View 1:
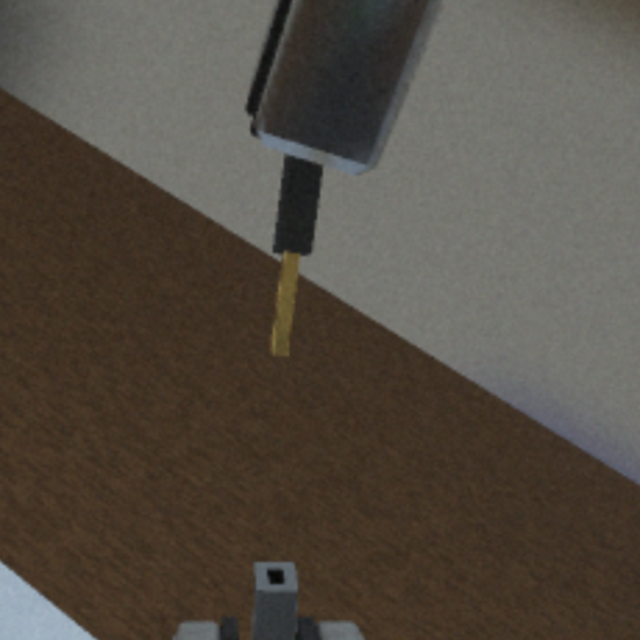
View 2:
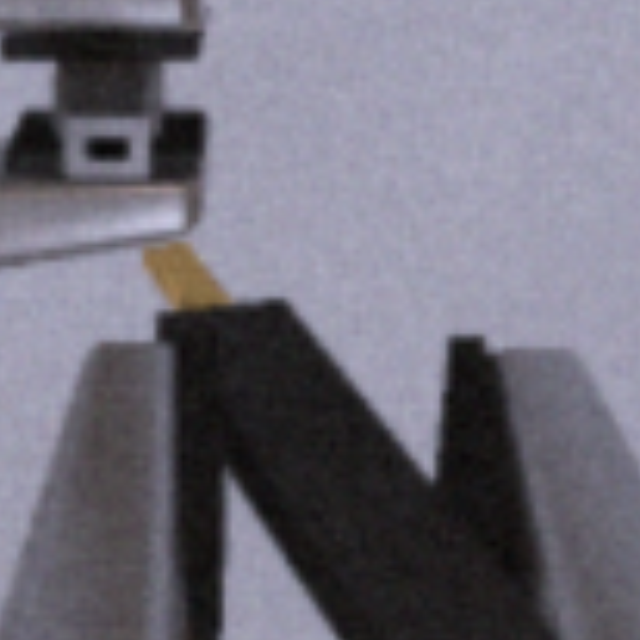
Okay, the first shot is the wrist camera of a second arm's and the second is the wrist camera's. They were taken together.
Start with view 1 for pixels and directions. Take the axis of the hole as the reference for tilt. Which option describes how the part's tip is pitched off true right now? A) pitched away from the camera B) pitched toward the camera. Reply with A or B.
B
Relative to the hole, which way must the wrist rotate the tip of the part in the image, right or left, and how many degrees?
Right, 4 degrees
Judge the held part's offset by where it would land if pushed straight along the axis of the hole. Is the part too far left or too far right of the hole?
left
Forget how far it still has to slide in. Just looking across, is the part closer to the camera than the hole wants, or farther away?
farther away
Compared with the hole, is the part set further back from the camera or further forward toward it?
Further back
